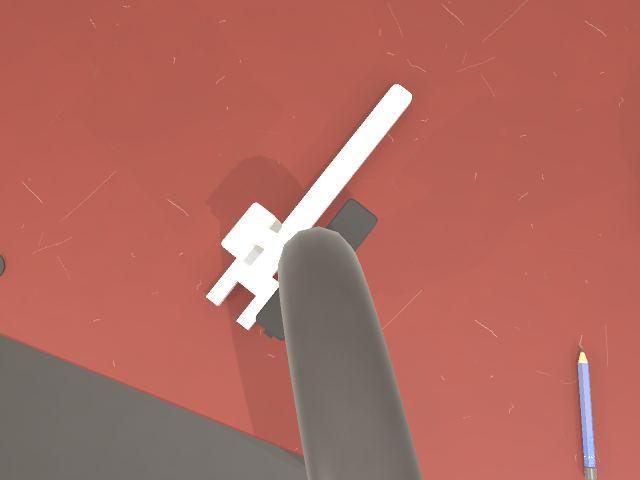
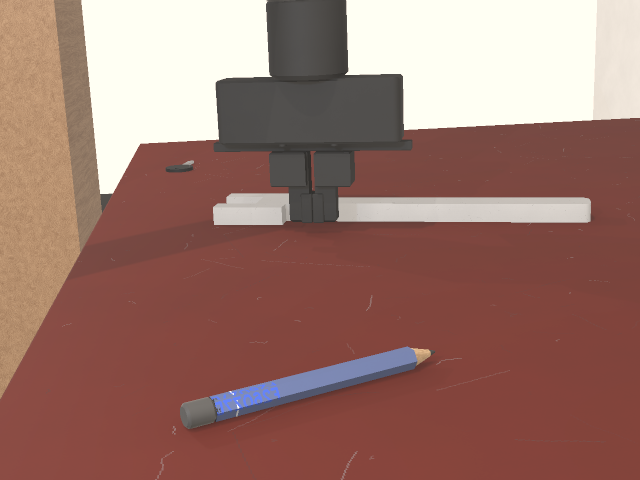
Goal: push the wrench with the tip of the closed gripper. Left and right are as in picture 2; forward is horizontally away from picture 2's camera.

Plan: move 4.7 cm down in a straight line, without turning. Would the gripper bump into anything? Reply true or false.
true
